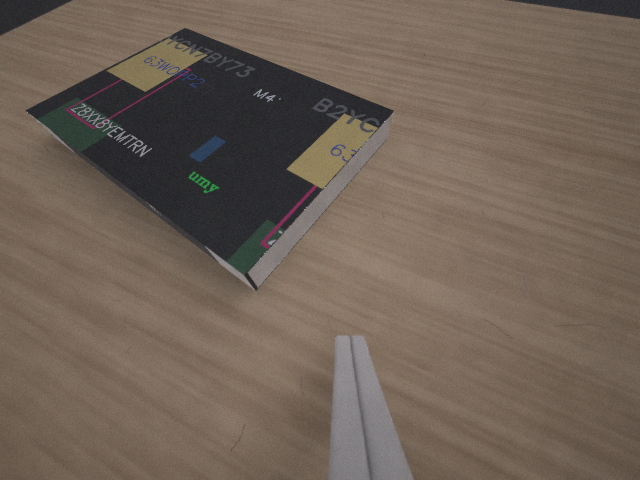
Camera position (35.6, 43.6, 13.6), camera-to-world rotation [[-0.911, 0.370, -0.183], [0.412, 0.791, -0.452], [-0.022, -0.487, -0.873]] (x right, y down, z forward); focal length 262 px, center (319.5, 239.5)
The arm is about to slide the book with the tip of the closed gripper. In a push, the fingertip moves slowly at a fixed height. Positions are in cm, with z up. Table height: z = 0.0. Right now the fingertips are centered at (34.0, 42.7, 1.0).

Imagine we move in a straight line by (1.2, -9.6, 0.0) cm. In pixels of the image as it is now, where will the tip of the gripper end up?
(258, 201)

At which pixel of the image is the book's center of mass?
(211, 125)

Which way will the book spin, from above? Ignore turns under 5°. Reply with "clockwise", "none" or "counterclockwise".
none

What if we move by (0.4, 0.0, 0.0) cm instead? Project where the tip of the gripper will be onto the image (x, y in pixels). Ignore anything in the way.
(342, 351)

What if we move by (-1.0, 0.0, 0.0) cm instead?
(368, 338)
